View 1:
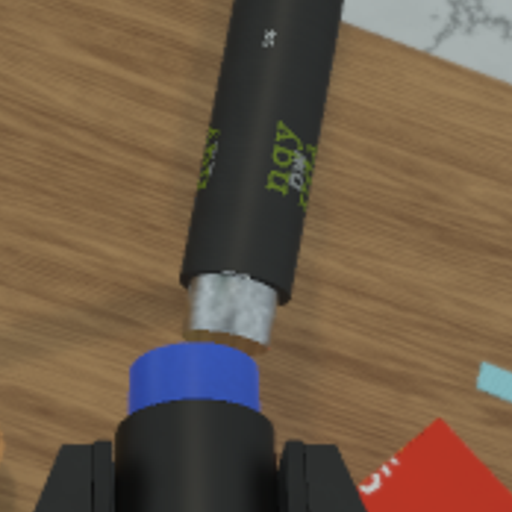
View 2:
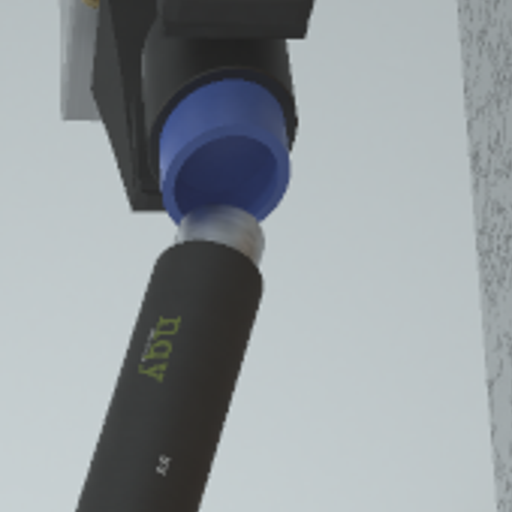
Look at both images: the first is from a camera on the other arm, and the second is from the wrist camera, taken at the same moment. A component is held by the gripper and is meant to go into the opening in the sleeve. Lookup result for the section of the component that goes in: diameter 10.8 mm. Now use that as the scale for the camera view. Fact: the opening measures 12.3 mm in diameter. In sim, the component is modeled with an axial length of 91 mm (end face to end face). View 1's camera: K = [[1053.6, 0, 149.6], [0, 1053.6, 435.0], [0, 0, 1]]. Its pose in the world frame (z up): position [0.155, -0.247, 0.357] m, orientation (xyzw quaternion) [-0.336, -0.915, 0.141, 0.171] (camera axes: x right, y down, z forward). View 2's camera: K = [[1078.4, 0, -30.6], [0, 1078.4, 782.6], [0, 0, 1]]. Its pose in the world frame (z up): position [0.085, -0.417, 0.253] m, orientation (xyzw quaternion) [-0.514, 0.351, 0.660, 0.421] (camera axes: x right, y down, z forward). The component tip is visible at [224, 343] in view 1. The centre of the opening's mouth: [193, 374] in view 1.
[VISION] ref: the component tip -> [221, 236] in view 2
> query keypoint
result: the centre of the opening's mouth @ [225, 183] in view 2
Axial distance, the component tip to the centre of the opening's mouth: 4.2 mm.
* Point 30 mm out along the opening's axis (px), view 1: [189, 167]
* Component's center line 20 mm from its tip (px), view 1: [254, 184]
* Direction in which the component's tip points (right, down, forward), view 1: [-0.19, 0.97, -0.14]
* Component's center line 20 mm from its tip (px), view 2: [178, 377]
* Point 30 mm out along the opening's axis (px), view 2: [245, 376]
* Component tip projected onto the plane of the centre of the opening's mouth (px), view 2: [219, 211]
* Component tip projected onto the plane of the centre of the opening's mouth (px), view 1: [225, 374]
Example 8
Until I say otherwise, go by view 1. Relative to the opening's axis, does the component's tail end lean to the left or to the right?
Right
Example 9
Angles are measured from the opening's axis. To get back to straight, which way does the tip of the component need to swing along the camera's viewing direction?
Toward the camera
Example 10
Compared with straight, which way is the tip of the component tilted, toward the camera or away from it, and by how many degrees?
Away from the camera, 15.9°
